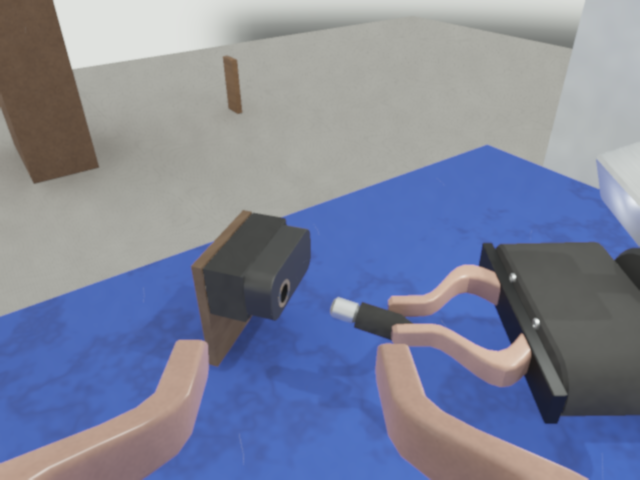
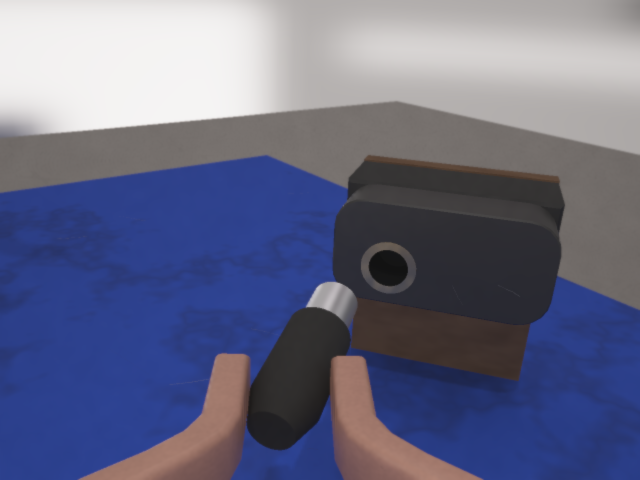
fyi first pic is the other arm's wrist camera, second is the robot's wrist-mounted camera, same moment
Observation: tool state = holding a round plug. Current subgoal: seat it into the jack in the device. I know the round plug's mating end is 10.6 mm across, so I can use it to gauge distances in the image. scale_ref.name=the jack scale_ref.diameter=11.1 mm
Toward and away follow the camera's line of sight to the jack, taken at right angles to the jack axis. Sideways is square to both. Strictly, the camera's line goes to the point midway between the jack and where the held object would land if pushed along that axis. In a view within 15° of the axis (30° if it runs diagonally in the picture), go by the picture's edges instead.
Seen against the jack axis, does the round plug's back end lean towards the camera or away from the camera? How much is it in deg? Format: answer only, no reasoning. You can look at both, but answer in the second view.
away, 7 deg
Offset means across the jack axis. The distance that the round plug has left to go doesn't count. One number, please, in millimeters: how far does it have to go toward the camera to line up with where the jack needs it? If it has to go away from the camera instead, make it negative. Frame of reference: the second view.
-2 mm
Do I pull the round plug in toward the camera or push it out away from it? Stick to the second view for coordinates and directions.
Push it out away from the camera, 2 mm.
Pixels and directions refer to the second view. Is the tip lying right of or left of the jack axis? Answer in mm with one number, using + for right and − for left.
-8
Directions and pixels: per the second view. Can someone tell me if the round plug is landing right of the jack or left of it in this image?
It's landing left of it.
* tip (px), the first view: (332, 306)
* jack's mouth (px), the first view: (284, 293)
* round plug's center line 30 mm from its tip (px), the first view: (388, 324)
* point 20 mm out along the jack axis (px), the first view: (318, 300)
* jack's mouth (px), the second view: (388, 268)
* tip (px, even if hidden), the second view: (337, 297)
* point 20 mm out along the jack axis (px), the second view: (373, 300)
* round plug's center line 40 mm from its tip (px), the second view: (274, 424)
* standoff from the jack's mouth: 30 mm
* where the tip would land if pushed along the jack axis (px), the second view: (365, 249)
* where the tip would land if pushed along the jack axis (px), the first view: (278, 294)
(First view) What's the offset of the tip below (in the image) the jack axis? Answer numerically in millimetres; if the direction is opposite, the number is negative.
1
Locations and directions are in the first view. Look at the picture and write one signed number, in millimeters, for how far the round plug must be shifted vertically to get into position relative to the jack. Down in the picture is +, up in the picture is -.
-1 mm
